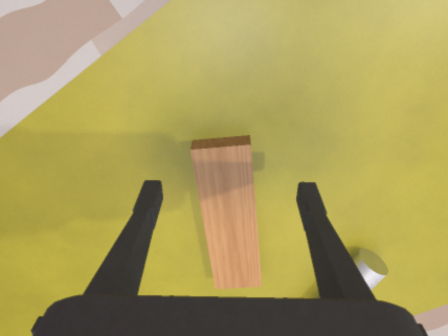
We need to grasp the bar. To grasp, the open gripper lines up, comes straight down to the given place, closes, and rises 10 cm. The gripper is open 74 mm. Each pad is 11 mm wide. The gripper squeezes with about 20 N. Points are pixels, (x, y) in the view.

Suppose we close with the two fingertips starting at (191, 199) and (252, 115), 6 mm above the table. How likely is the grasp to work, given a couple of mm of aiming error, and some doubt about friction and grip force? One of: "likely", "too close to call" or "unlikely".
unlikely
